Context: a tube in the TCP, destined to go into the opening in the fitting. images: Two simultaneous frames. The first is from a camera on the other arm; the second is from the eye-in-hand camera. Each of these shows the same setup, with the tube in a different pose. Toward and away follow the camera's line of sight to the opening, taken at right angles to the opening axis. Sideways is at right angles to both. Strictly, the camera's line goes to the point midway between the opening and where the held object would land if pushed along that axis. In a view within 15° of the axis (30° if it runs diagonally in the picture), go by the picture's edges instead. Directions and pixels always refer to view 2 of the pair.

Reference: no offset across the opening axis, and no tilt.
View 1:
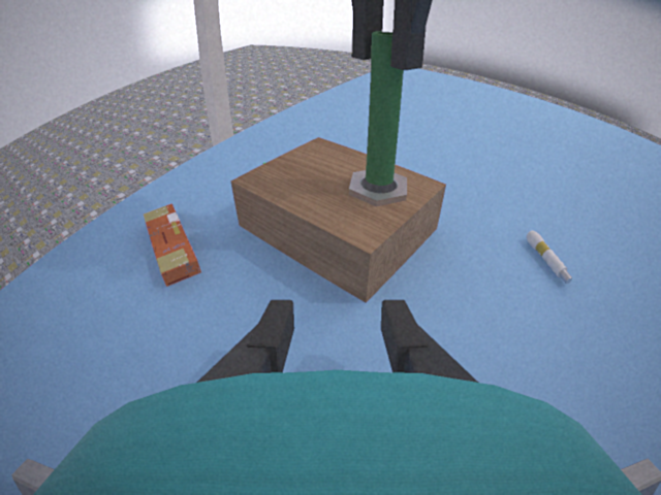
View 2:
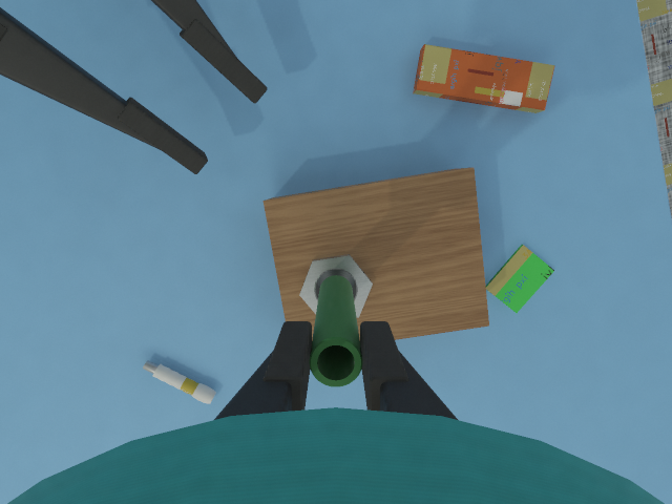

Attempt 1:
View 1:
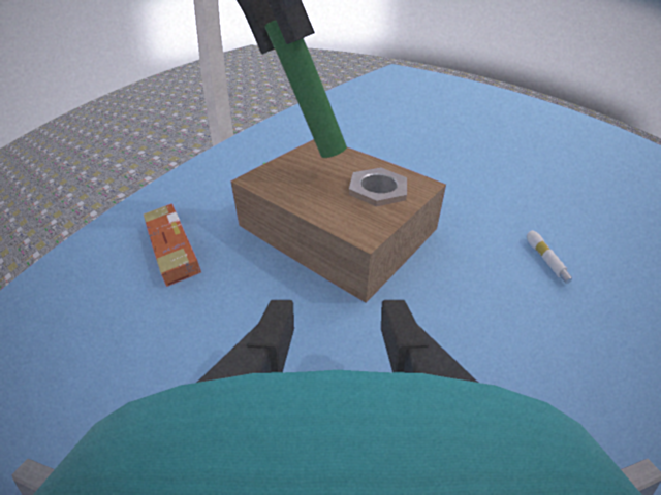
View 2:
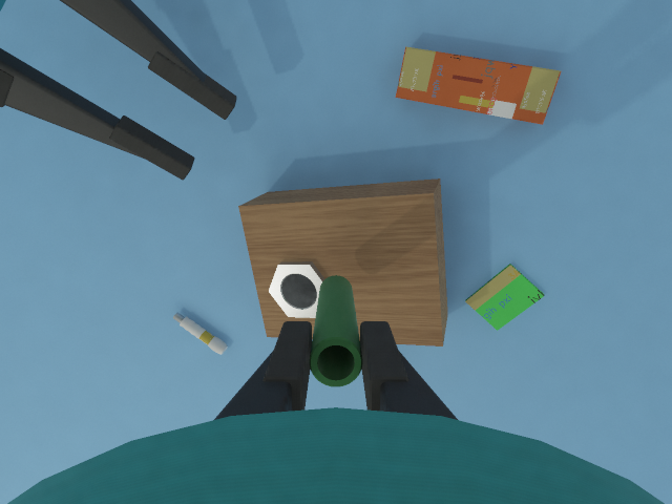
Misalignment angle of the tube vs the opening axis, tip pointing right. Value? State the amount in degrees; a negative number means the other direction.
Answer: -8

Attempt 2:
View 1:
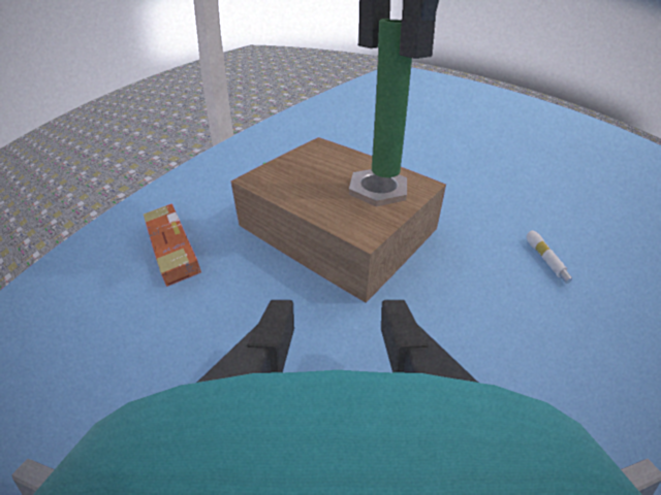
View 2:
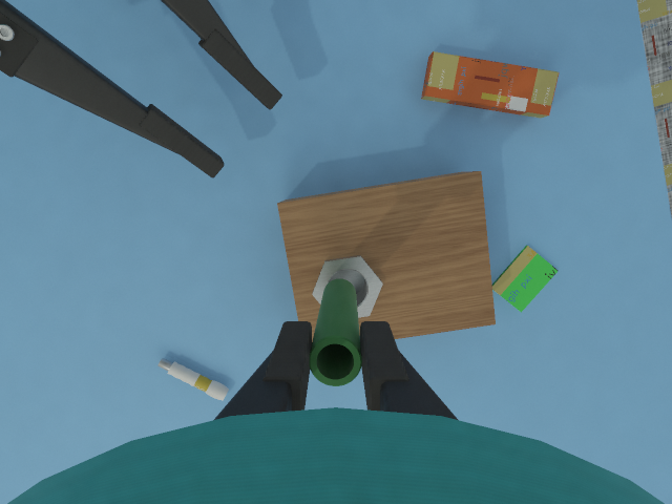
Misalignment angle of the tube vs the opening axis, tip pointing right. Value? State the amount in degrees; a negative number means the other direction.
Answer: 1
